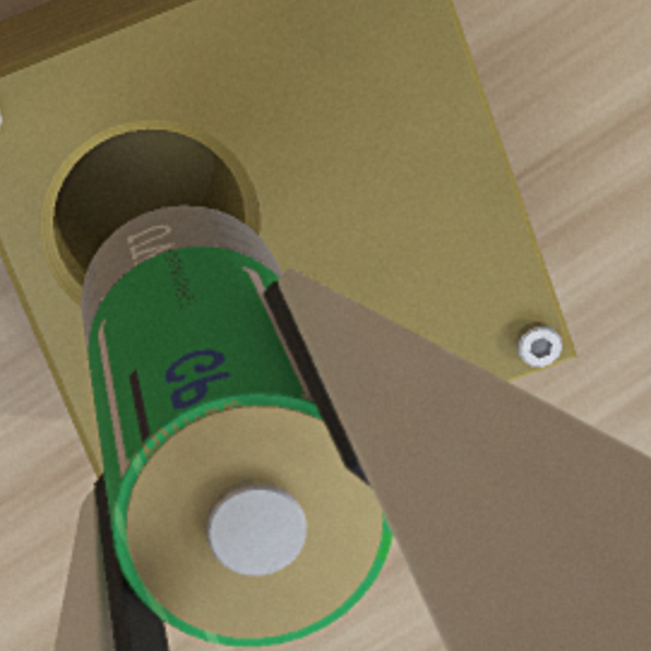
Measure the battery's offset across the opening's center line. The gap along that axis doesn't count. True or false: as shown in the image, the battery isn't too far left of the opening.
True
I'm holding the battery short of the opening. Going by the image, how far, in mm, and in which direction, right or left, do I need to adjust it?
1.0 mm, left
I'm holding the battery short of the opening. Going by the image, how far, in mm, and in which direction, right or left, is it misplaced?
1.0 mm, right
